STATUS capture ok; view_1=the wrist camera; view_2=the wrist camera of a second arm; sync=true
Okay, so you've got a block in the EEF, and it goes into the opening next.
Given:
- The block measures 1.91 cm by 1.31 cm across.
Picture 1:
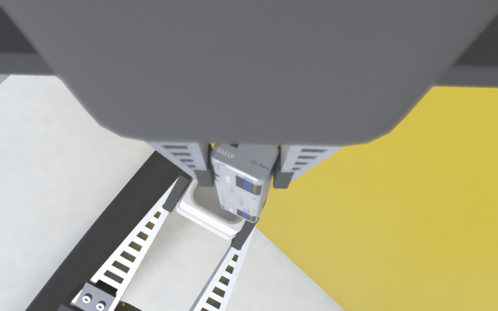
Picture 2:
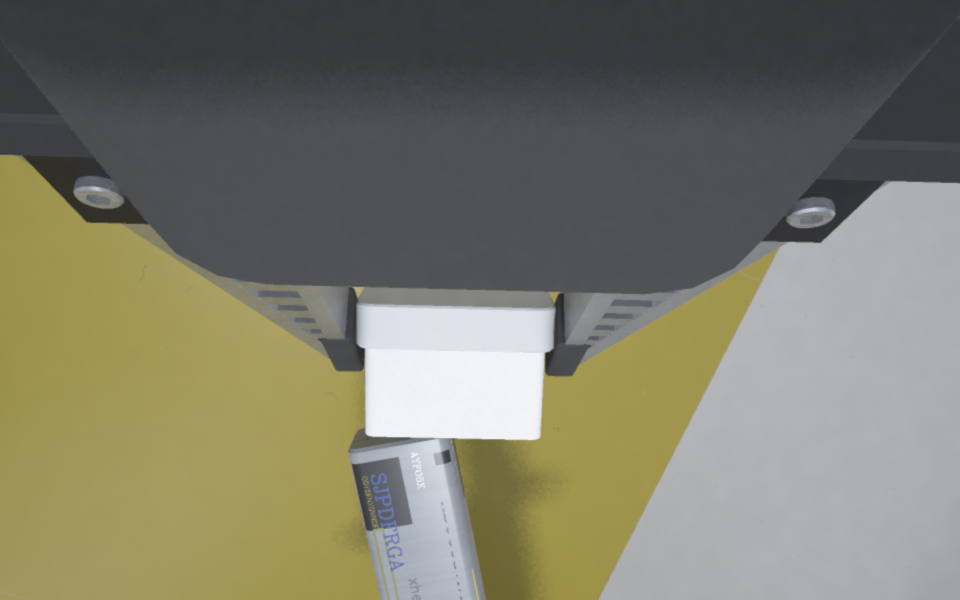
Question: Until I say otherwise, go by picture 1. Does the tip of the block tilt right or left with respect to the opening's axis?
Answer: right
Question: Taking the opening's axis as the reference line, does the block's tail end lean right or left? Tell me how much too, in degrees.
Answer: 12° left
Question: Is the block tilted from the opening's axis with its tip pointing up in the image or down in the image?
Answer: down
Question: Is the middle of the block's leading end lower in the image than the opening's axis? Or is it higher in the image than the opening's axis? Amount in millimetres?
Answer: 4.6 mm lower
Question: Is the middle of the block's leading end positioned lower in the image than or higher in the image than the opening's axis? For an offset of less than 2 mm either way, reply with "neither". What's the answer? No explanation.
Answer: lower
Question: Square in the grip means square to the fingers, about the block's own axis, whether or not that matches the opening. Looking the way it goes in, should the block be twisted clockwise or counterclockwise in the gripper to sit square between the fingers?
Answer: It should be twisted counterclockwise in the gripper.
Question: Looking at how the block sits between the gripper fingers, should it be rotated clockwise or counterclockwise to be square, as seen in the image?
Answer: Counterclockwise
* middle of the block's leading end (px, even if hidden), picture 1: (243, 203)
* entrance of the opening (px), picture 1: (222, 194)
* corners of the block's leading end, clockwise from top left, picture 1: (231, 183), (265, 200), (254, 222), (220, 205)
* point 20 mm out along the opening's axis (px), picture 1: (230, 185)
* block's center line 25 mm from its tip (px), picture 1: (243, 189)
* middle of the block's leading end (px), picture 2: (399, 431)
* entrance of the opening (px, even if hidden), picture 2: (453, 412)
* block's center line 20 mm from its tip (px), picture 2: (419, 527)
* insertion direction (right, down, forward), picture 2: [0.03, -0.97, -0.23]
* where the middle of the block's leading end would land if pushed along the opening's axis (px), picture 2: (399, 410)
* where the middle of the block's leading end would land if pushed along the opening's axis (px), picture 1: (241, 204)
